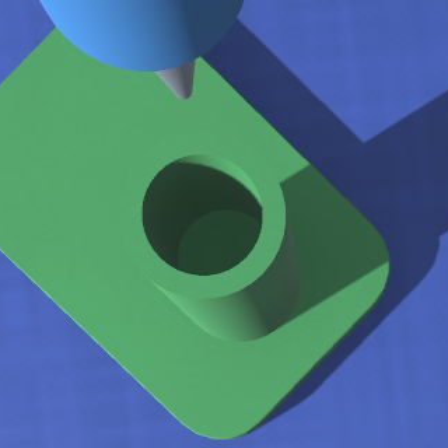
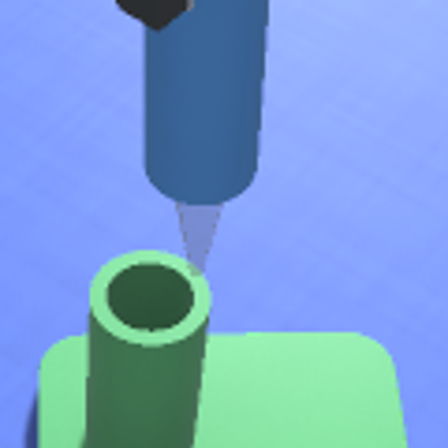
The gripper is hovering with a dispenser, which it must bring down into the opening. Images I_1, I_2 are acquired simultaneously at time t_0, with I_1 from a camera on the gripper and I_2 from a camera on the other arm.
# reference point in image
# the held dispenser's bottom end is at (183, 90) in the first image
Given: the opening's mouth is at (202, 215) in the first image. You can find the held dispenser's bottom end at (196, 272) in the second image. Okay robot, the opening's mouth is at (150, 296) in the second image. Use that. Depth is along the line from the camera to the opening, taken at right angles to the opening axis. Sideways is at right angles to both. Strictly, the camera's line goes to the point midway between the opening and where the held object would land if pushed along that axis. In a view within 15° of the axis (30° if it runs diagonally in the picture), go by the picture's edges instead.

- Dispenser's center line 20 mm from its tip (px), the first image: (155, 4)
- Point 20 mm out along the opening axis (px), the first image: (174, 165)
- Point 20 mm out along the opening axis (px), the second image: (155, 221)
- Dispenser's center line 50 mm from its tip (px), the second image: (204, 57)
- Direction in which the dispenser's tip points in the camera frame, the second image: [0.05, 0.68, 0.73]
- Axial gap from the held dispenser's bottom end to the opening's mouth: 15.3 mm
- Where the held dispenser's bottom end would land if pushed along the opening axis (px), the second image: (190, 328)
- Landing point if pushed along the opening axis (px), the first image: (203, 138)

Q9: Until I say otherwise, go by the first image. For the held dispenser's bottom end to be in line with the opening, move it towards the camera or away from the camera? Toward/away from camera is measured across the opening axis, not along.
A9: Towards

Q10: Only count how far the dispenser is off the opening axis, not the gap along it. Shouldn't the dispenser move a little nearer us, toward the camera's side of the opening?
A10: Yes

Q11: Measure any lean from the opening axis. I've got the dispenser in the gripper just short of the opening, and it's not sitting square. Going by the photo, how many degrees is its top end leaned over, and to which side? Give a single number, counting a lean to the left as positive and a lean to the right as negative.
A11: -2°

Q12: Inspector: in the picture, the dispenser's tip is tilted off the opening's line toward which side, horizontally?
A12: Left

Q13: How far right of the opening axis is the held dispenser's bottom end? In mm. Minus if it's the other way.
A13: 4.5

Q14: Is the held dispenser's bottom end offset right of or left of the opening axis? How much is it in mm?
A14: Right, 4.5 mm

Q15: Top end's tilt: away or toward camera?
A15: toward
